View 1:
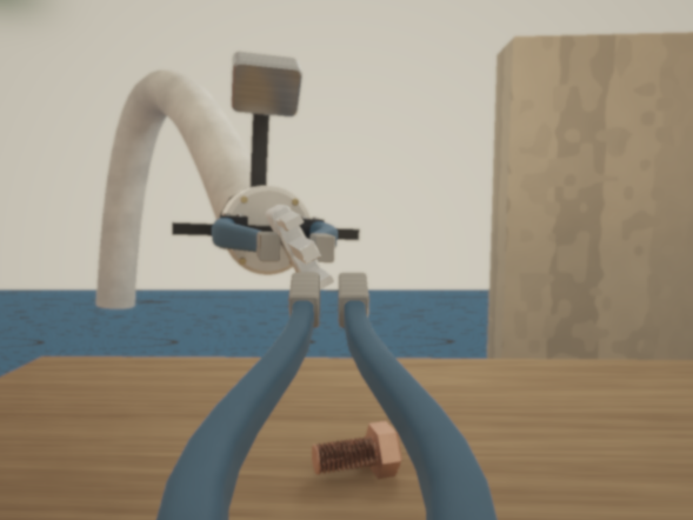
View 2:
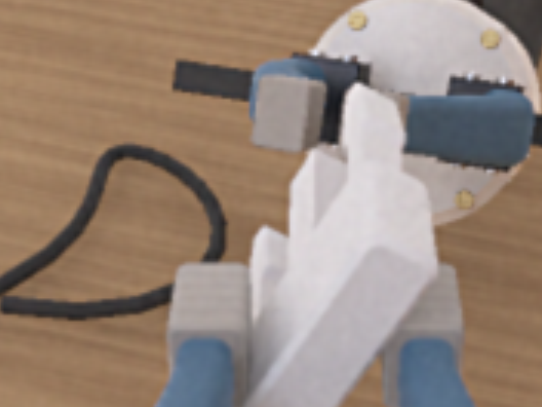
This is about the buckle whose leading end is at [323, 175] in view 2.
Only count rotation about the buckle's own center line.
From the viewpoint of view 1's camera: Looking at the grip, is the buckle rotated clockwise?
no
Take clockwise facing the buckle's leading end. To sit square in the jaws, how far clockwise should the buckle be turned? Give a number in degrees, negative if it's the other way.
+30
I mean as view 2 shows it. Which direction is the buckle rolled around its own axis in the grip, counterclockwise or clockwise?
clockwise
